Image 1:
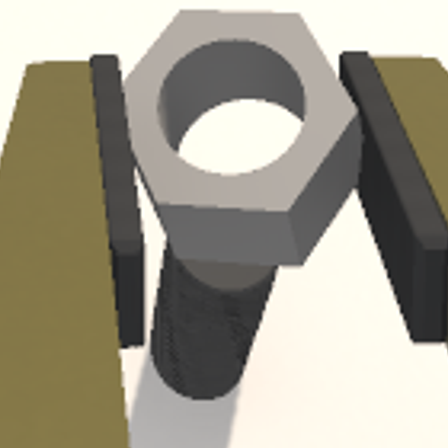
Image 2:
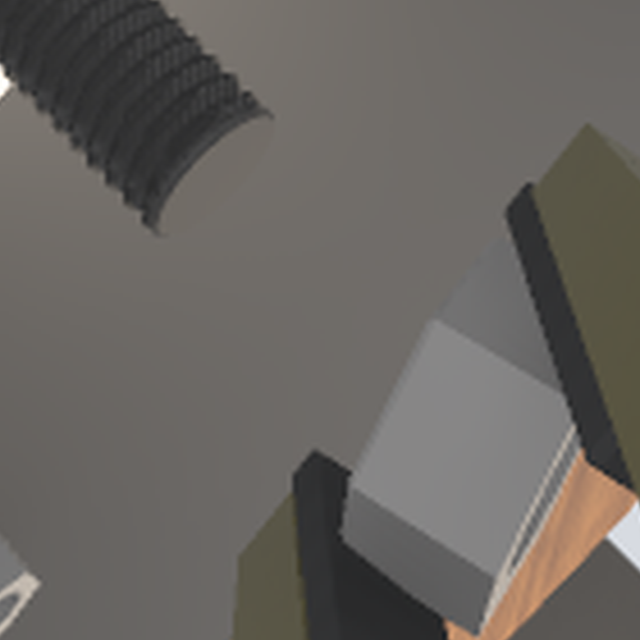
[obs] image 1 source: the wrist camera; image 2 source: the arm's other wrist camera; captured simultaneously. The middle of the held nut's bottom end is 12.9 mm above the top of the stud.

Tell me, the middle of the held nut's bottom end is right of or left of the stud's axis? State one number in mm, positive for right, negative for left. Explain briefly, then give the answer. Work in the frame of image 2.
Leading end at (415, 389), stud at (217, 176)
Gap along the axis ≈ 12.9 mm
Pushed straight on, it lands at (212, 179)
Its miss has a component of 4.6 px left
Scale that way ≈ 22.07 px/mm
Offset = 4.6 / 22.07 = 0.2 mm
=> -0.2
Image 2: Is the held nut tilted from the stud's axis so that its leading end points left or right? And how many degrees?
15° left
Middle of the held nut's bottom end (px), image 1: (246, 164)
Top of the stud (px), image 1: (226, 234)
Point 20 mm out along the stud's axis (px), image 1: (255, 112)
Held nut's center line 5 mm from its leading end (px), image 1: (235, 120)
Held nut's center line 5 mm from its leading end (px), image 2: (519, 452)
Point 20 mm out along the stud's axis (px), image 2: (542, 512)
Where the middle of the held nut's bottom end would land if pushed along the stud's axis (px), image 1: (228, 237)
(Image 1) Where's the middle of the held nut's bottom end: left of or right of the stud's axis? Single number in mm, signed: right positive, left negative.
0.2
